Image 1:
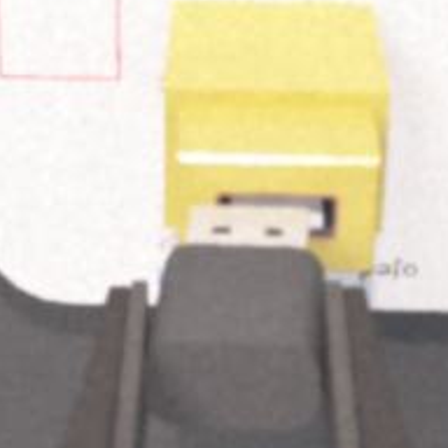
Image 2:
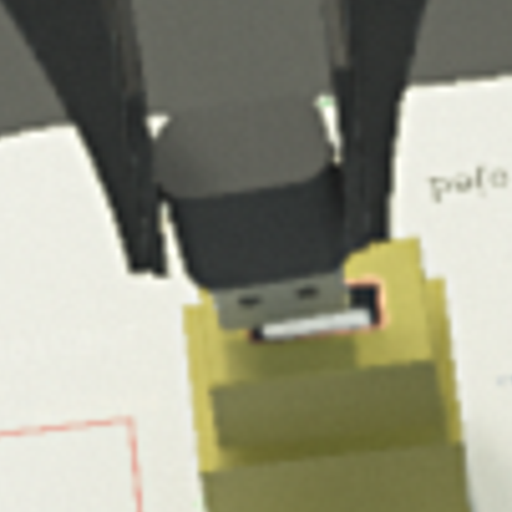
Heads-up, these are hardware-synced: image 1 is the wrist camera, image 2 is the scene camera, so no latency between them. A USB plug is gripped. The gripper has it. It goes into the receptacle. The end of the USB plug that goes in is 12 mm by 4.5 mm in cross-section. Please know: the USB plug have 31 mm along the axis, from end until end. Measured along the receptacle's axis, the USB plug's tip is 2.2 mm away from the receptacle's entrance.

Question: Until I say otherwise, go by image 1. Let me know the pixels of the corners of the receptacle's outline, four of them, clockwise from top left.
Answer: (218,195), (336,197), (334,237), (218,235)
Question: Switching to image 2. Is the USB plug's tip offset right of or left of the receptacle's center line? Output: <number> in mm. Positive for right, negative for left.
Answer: -2.8
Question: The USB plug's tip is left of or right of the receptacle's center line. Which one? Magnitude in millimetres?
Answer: Left, 2.8 mm
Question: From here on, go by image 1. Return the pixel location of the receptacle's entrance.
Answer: (277,216)
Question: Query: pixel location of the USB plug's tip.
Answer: (250,225)
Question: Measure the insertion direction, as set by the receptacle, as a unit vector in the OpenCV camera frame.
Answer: [0.03, -0.44, 0.90]
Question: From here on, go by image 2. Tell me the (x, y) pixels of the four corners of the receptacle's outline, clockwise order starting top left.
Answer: (245,294), (378,279), (383,325), (250,340)
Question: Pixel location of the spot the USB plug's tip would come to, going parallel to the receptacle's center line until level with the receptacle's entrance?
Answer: (284,313)
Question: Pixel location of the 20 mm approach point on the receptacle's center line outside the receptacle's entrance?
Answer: (302,209)
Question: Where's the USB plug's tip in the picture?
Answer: (283,302)
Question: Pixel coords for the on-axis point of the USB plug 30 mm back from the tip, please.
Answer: (242,150)
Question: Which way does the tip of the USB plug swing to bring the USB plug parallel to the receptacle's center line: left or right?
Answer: Left
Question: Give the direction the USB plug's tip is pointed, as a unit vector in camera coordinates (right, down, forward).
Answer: [0.07, 0.45, 0.89]
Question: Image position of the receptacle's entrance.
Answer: (314,310)
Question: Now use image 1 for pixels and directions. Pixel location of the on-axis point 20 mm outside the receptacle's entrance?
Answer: (281,314)
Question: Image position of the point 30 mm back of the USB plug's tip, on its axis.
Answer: (231,381)
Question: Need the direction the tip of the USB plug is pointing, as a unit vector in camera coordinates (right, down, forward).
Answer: [0.09, -0.43, 0.90]
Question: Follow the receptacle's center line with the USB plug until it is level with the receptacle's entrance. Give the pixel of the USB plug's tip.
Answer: (250,215)
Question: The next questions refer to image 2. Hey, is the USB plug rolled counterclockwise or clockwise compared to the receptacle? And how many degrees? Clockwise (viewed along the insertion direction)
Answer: Counterclockwise, 1 deg
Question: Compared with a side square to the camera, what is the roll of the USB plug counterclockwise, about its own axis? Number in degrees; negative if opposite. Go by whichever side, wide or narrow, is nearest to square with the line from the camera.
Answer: -7
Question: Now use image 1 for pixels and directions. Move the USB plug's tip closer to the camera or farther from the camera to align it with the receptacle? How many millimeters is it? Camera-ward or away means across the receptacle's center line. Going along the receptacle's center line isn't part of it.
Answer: Farther, 0.2 mm
